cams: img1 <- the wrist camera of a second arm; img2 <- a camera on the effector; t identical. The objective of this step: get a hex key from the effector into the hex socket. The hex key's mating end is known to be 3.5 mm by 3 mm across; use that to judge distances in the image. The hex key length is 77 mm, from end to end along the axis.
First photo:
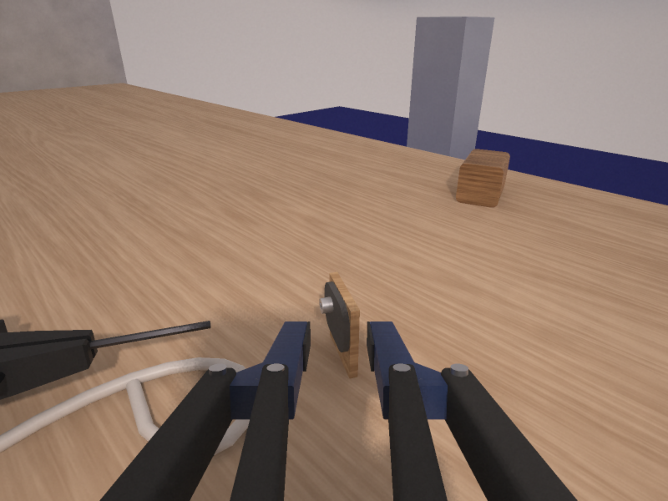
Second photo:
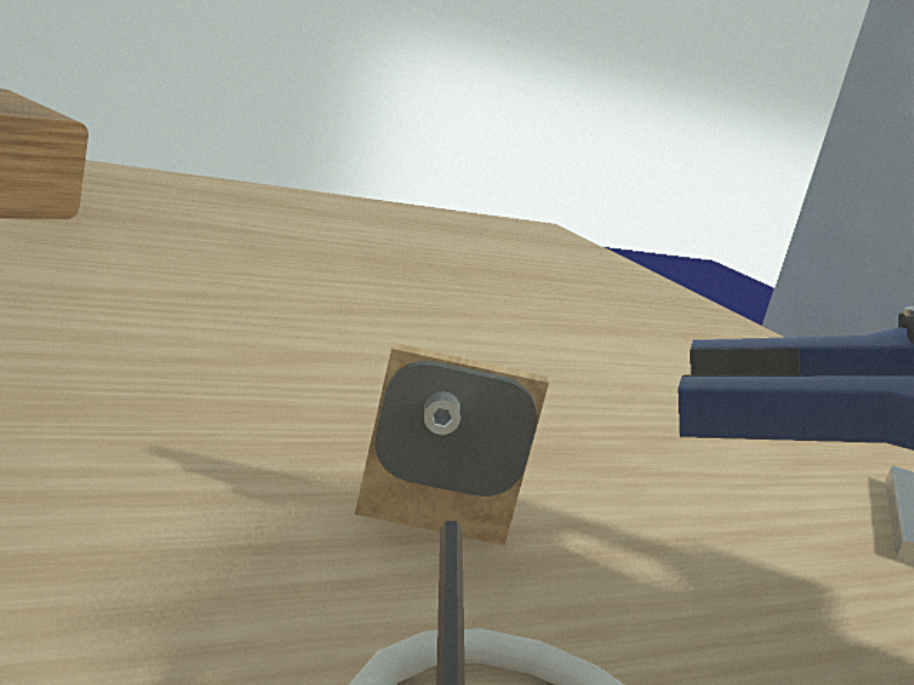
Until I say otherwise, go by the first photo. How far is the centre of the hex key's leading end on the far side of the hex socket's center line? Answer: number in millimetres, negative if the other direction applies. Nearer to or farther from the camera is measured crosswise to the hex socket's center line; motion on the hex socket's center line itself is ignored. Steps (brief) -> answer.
The first photo: tip at (210, 324), hex socket at (320, 306)
The second photo: tip at (451, 528), hex socket at (442, 417)
Let g be the gap along the axis, d the offset away from the first photo's camera, and s the offset downward in the first photo
s ≈ -0.5 mm
In the first photo it looks 49.9 mm out along the axis: 0.98 g + 0.2 d = 49.9
In the second photo it looks 1.9 mm across the axis (right is positive): -0.91 d + 0.42 s = 1.9
Solving: g = 51.4 mm, d = -2.3 mm
So: -2.3
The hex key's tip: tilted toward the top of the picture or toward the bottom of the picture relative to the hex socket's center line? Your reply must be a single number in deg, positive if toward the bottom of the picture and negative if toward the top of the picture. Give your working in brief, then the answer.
Tip at (210, 324)
30 mm back along its center line: (138, 336)
If it were straight, that would be at (138, 336)
The difference has a component of 0.0 px toward the top of the picture
At about 2.36 px/mm, that's 0.0 / 2.36 = 0.0 mm
Its tail end leans asin(0.0 / 30) = 0° that way
So: 0
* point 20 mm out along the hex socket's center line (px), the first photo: (279, 313)
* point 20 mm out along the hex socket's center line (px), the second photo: (441, 456)
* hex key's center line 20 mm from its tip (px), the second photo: (450, 596)
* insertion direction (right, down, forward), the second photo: [0.00, -0.30, 0.96]
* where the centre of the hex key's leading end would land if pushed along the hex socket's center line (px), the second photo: (451, 411)
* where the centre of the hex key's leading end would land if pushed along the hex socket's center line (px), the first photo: (321, 305)
